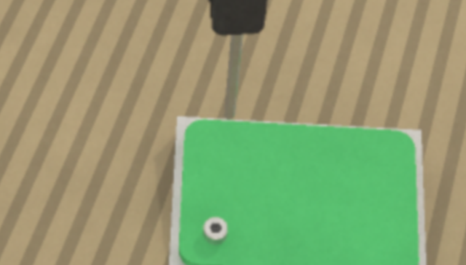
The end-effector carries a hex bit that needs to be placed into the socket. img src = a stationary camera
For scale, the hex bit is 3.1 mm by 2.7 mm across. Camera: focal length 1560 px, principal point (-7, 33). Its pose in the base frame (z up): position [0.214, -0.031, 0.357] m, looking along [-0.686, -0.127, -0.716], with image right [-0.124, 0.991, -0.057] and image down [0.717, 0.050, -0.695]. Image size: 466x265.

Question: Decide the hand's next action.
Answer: Twist the hex bit 7° clockwise, as seen from its rear end. Shift the hex bit 0.9 mm left and 1.9 mm to the near side. Then slide it straight in.
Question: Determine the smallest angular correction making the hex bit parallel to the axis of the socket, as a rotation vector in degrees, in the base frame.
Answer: [0, 0, 0]
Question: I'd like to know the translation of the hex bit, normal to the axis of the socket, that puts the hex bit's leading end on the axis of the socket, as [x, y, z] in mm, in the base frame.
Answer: [1.8, -1.0, -0.4]
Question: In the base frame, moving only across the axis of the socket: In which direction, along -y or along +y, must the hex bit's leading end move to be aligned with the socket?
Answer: -y
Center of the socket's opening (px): (215, 227)
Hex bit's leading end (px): (229, 115)
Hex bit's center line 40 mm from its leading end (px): (236, 38)
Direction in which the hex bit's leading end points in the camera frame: [0.08, 0.52, 0.85]
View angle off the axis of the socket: 25°
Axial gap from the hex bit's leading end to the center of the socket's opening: 69.2 mm
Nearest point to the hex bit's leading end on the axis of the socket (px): (225, 121)
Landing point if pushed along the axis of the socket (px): (219, 222)
